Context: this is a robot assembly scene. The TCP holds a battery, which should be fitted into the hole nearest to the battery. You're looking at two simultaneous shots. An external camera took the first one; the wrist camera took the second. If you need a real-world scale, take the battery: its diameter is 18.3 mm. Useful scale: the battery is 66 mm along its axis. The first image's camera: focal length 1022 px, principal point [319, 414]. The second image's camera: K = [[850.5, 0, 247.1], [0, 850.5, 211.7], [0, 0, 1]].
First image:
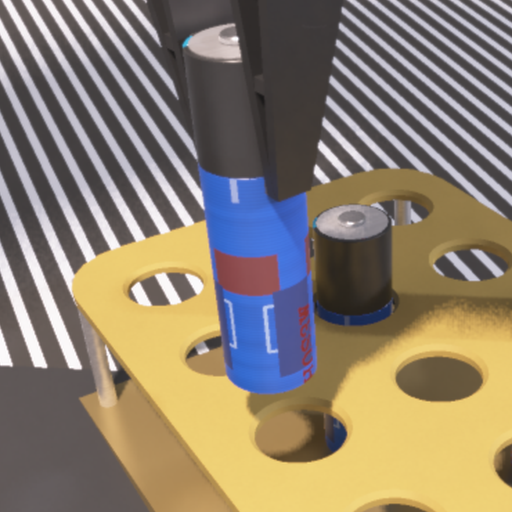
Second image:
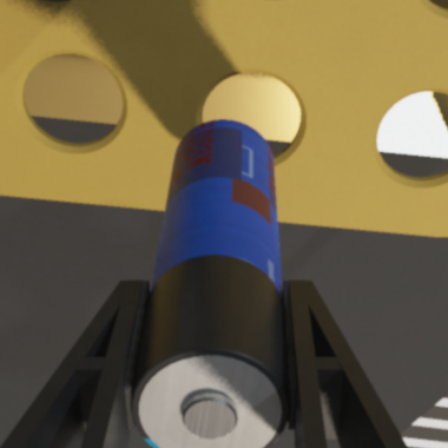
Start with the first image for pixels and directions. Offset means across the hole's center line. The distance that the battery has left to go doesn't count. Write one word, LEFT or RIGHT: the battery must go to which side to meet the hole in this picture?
RIGHT
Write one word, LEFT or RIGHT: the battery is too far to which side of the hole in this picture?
LEFT
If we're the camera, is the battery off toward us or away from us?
away from us
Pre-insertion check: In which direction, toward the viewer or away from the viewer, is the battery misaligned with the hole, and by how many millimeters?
Away from the viewer, 3.0 mm
